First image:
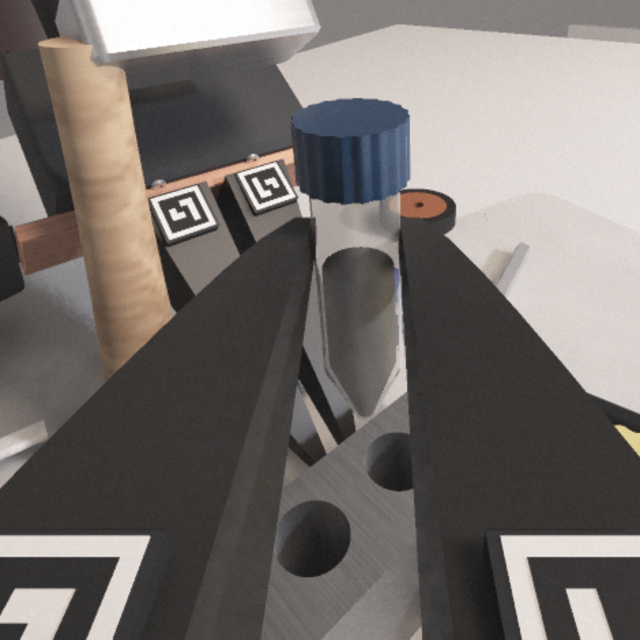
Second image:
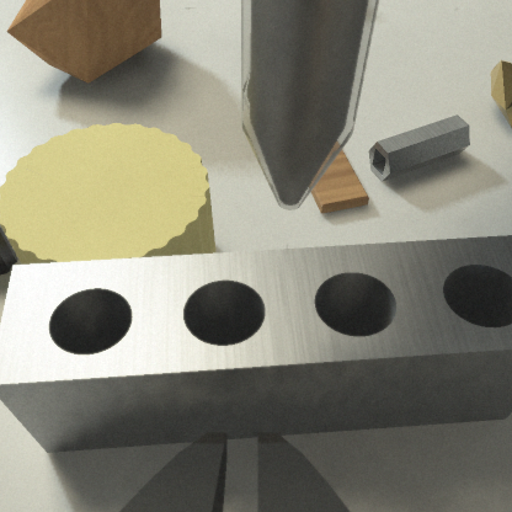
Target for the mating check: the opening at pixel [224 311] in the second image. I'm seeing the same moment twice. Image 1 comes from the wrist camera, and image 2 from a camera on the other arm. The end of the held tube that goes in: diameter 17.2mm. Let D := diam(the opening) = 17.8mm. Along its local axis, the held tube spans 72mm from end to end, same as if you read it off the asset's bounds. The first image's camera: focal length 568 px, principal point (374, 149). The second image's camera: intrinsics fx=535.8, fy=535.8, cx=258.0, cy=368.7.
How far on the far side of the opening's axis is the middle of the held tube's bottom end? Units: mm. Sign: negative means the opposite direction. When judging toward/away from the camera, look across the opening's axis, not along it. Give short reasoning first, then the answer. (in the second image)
The second image: bottom at (289, 201), opening at (224, 311)
The first image: bottom at (365, 413), opening at (398, 460)
Let g be the gap along the axis, d the offset away from the second image's camera, and s the offset to the right in the second image
s ≈ 13.1 mm
In the second image it looks 18.1 mm out along the axis: 0.61 g + 0.79 d - 0.07 s = 18.1
In the first image it looks 9.1 mm out along the axis: 0.65 g - 0.55 d - 0.53 s = 9.1
Solving: g = 27.2 mm, d = 3.0 mm
So: +3.0

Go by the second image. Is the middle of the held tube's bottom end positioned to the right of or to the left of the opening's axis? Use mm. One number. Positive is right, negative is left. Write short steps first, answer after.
Bottom at (289, 201), opening at (224, 311)
Gap along the axis ≈ 27.3 mm
Pushed straight in, it lands at (283, 299)
Its miss has a component of 59.8 px right
Scale that way ≈ 4.58 px/mm
Offset = 59.8 / 4.58 = 13.1 mm
So: +13.1
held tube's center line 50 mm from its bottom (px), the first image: (355, 221)
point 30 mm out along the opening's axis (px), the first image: (398, 369)
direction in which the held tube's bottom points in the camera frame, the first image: [0.03, 0.92, 0.38]
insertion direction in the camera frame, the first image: [0.01, 0.93, 0.36]
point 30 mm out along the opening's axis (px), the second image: (213, 202)
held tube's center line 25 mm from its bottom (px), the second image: (303, 57)
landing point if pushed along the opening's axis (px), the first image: (367, 498)

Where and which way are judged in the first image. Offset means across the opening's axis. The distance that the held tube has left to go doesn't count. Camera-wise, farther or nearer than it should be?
Nearer

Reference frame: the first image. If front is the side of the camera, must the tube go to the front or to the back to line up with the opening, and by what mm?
To the back, 10.9 mm.
